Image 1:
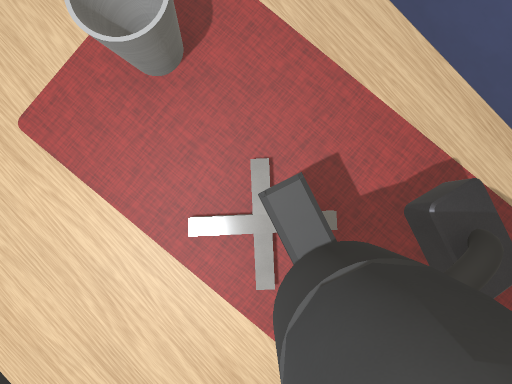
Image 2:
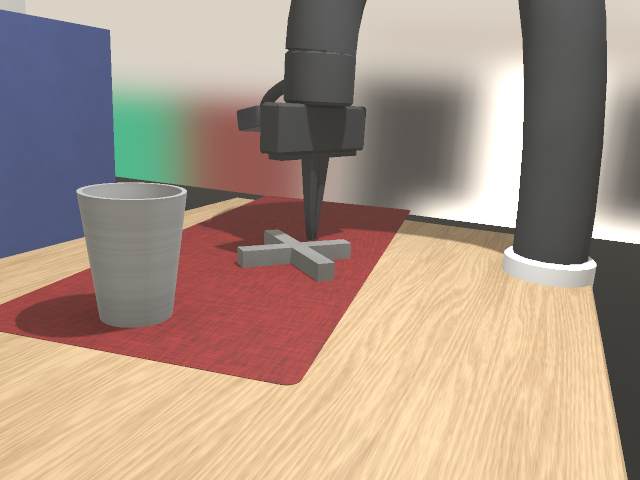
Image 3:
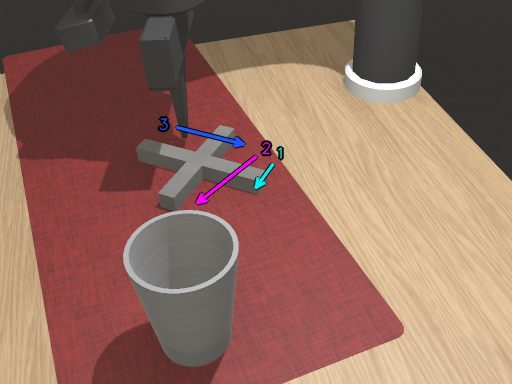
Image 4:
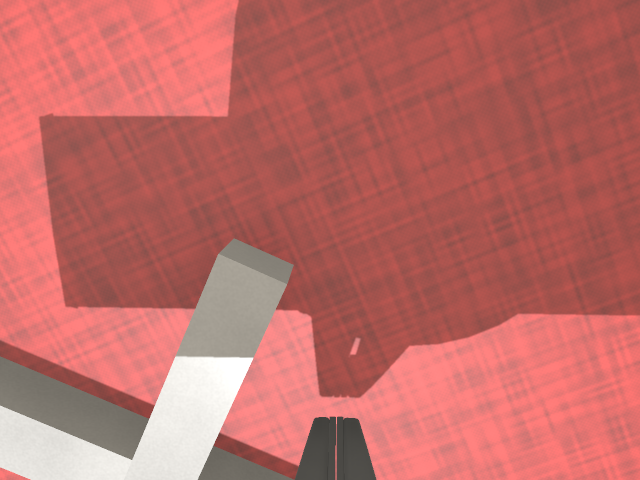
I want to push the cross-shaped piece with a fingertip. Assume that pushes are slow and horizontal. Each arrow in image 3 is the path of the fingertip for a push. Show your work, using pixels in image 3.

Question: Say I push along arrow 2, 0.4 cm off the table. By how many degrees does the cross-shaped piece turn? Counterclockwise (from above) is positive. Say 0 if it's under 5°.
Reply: Center of mass: (199, 165)
Path: (255, 157) to (197, 202)
Looking along the push, its line passes 3.3 cm left of the center of mass.
Pushing on the left turns it clockwise.
Answer: -47
